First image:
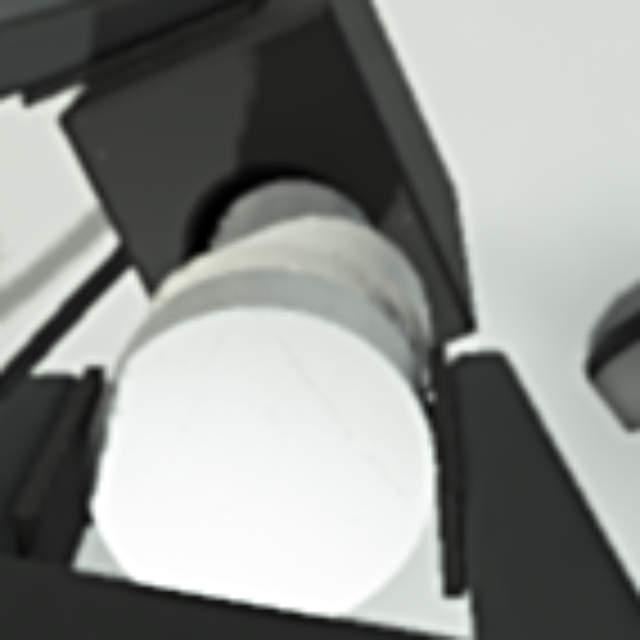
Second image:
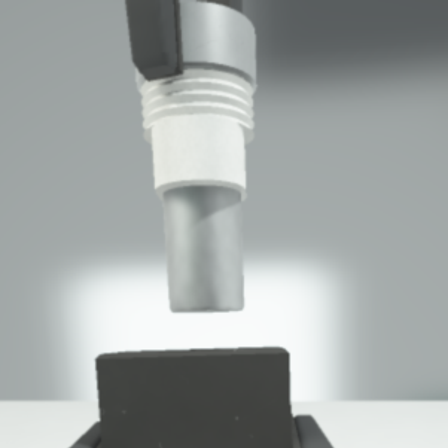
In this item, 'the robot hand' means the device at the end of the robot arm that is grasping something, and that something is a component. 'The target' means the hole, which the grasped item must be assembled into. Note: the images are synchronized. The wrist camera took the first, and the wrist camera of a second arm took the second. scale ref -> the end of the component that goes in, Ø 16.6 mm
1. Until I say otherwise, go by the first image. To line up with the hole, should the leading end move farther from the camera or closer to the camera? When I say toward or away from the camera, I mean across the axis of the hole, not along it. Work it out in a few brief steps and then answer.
The first image: leading end at x=296, y=261, hole at x=275, y=252
The second image: leading end at x=207, y=311, hole at x=208, y=349
Let g be the gap along the axis, d the offset away from the first image's camera, and s the offset to the right in the first image
s ≈ 2.2 mm
In the first image it looks 0.4 mm out along the axis: 0.27 g + 0.96 d - 0.02 s = 0.4
In the second image it looks 8.1 mm out along the axis: 1.0 g - 0.01 d + 0.01 s = 8.1
Solving: g = 8.1 mm, d = -1.8 mm
Final answer: Farther
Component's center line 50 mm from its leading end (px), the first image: x=266, y=445
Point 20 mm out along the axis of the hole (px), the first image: x=263, y=309
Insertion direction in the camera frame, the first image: [-0.07, -0.34, 0.94]
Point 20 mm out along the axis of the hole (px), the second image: x=204, y=253
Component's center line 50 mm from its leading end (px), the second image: x=196, y=63
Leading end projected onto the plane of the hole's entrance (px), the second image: x=208, y=348
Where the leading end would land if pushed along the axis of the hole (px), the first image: x=300, y=240
